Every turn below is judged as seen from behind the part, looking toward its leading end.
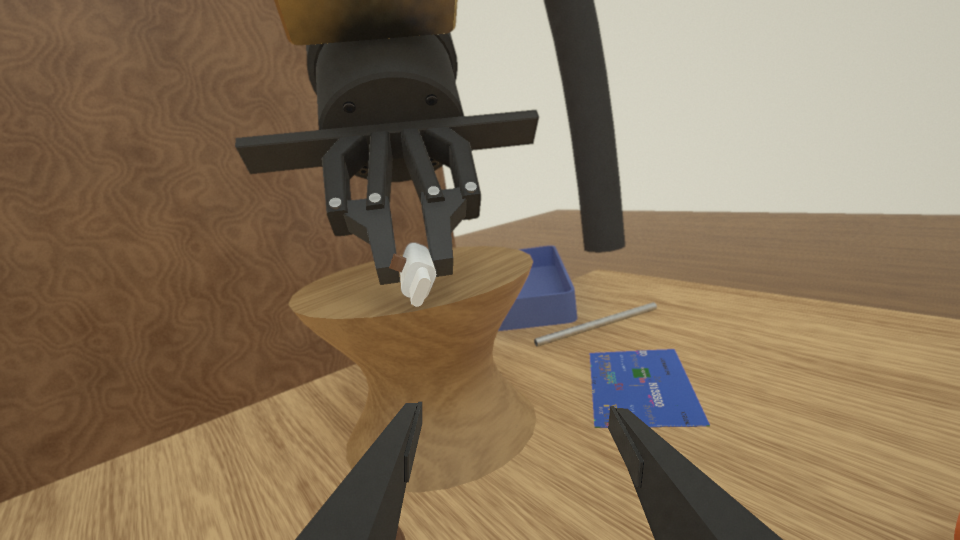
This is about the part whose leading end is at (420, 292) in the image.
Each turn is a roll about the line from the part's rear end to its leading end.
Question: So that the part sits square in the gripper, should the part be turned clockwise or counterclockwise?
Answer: clockwise
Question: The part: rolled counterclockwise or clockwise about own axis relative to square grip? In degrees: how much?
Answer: counterclockwise, 29°
